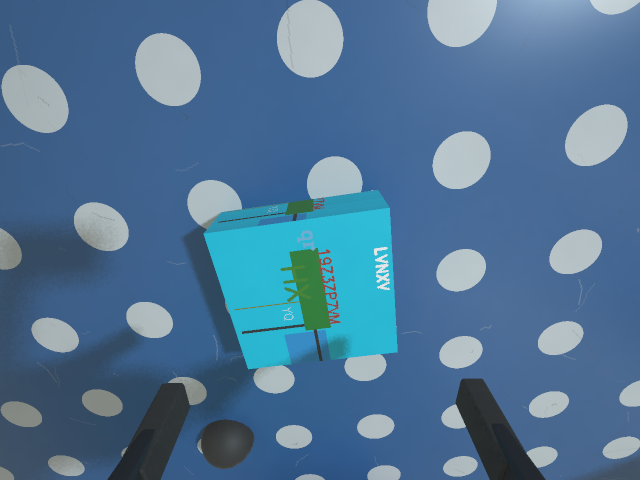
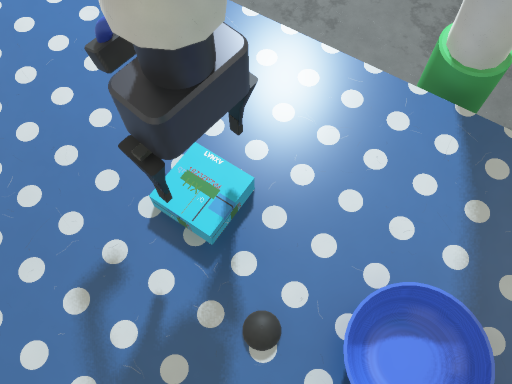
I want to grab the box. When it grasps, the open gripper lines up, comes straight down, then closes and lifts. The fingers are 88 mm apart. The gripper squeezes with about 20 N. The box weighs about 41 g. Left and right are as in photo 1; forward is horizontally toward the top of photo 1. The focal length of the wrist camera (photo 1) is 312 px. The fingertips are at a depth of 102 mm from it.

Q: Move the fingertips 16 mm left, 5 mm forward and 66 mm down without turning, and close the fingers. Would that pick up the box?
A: No.

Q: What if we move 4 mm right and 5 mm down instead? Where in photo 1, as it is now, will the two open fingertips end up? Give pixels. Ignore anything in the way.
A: [205, 381] and [462, 377]

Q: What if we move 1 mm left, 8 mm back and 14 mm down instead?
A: [201, 378] and [435, 374]
